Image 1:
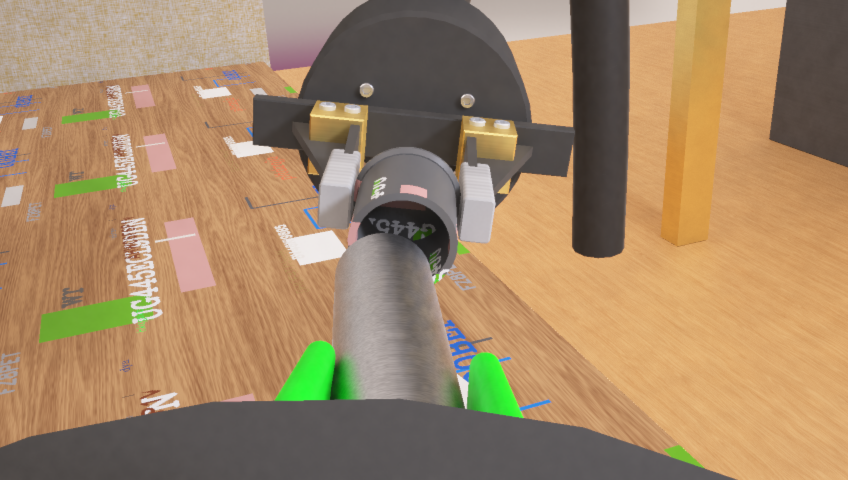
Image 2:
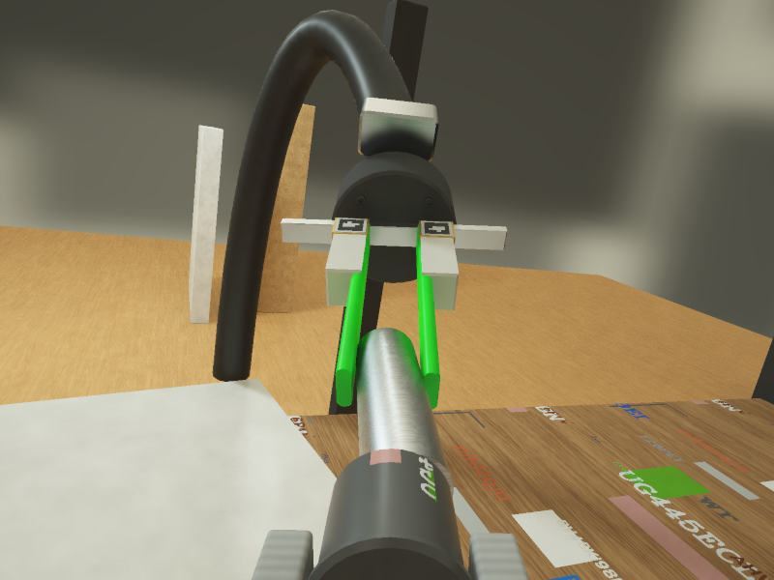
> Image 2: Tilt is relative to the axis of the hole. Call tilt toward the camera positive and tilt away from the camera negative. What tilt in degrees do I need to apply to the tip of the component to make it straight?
+6°
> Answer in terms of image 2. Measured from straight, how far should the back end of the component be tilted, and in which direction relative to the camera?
6°, away from the camera
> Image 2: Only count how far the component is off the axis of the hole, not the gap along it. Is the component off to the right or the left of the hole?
It's off to the right.
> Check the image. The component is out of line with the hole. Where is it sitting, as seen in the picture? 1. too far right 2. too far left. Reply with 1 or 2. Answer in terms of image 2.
1
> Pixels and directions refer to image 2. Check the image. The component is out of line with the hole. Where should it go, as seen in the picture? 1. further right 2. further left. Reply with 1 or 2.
2
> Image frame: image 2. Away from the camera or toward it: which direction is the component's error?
Away from the camera.
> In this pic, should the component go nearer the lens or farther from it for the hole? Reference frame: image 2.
Nearer
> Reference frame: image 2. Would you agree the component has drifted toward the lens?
No
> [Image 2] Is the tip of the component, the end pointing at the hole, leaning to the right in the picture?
Yes
